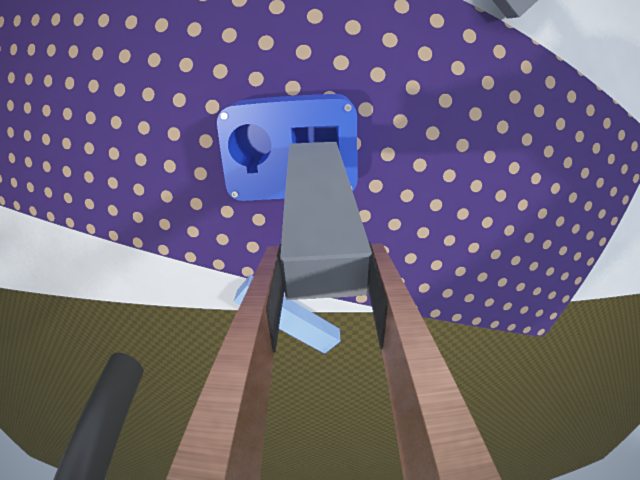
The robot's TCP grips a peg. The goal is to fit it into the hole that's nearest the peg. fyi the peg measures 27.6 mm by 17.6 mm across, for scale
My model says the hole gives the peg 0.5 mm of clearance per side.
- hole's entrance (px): (315, 141)
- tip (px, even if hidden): (313, 156)
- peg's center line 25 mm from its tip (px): (314, 171)
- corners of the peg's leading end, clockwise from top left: (291, 144), (334, 142), (334, 167), (292, 169)
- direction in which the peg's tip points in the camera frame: [-0.08, -0.56, 0.83]
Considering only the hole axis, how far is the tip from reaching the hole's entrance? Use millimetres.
Can't tell exactly from nearly end-on: about 0 to 13 mm. A side view would settle it.
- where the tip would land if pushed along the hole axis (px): (313, 152)
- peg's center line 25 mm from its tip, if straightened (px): (312, 168)
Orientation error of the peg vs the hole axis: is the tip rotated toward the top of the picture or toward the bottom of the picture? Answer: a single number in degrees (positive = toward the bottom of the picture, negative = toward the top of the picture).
-4
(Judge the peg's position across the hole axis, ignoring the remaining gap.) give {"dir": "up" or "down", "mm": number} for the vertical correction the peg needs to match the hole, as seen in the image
{"dir": "up", "mm": 7.2}
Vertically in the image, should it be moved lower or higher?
Higher
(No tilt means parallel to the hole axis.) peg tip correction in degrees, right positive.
3
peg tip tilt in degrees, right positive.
-3
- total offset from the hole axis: 7.3 mm
